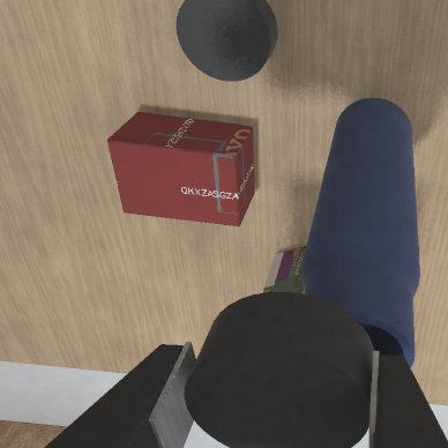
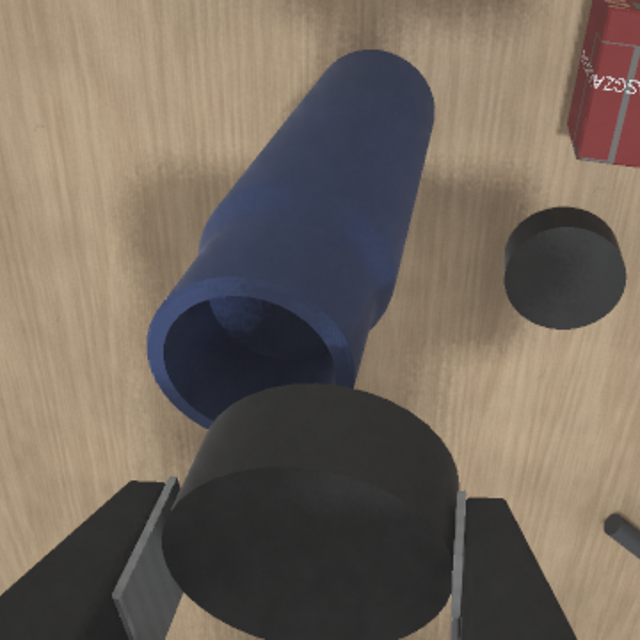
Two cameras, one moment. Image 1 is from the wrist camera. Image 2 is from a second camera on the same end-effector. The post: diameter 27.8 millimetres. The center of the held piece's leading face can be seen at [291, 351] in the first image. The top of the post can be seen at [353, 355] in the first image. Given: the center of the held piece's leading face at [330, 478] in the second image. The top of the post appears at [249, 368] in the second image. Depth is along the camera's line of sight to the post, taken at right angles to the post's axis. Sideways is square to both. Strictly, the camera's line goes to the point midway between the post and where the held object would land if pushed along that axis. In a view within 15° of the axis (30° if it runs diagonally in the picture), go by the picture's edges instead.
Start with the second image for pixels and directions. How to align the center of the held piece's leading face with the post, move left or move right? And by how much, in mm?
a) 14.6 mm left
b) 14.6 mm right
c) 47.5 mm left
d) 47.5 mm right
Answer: a
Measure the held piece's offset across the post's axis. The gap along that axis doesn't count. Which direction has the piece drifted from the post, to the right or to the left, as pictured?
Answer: It has drifted to the right.
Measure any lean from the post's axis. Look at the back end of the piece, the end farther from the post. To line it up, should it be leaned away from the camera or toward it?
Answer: Toward it
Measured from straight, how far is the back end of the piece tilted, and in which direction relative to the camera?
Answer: 3°, away from the camera
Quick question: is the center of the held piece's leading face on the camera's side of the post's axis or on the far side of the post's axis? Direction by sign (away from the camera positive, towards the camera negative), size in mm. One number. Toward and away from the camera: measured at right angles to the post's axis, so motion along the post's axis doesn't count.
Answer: 6.2
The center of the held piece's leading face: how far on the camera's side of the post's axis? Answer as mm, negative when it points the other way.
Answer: -6.2
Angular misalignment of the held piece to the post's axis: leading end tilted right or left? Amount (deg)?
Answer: 1° left
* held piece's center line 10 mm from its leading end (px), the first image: [280, 397]
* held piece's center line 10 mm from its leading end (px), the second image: [312, 549]
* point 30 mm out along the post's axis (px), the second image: [149, 575]
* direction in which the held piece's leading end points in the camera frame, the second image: [0.05, -0.50, 0.87]
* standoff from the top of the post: 7.6 mm
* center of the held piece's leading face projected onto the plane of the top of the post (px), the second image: [341, 435]
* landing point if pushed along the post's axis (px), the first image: [298, 320]
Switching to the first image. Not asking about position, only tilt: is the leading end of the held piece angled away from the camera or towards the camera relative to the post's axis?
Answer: away
